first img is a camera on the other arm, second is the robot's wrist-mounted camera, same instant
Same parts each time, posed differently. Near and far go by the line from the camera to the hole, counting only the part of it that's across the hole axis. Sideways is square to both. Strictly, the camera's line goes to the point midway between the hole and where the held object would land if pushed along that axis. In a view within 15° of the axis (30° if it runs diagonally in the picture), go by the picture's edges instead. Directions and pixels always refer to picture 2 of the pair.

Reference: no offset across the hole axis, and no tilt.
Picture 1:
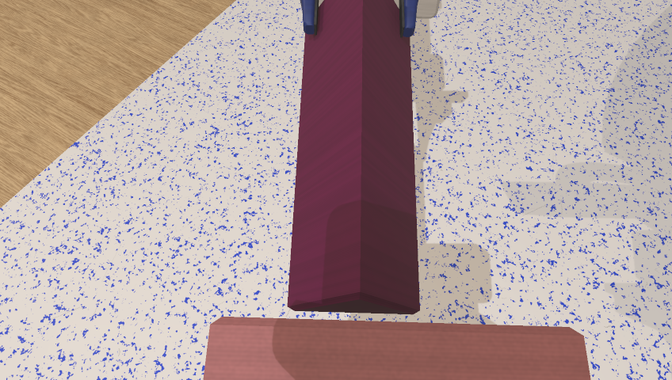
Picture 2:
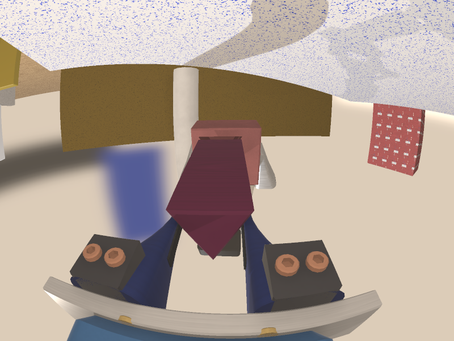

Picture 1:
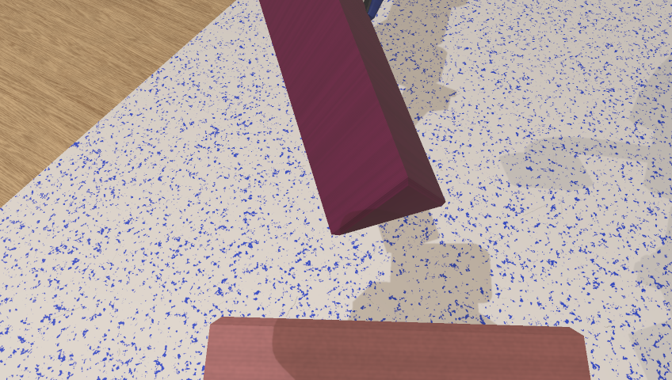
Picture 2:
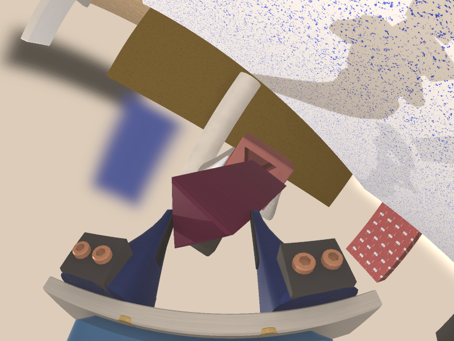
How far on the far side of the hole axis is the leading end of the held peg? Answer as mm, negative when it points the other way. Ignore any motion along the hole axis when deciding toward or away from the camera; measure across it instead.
2

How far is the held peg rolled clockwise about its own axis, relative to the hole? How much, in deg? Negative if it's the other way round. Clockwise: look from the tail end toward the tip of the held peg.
-1.2
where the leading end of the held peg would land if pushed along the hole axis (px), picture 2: (265, 170)
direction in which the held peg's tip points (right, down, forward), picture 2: [0.48, -0.12, 0.87]

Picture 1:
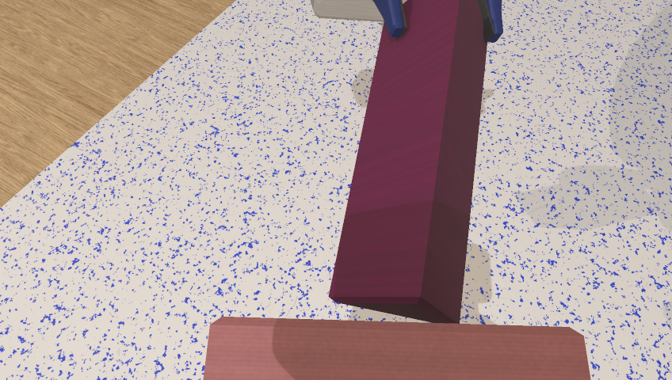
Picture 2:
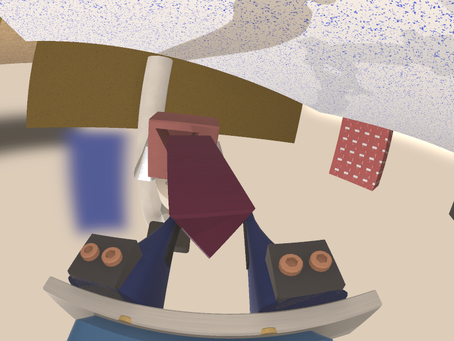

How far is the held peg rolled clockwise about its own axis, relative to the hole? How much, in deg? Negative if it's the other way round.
-2.9
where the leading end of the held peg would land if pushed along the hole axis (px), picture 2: (188, 144)
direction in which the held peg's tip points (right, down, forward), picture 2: [-0.27, -0.47, 0.84]
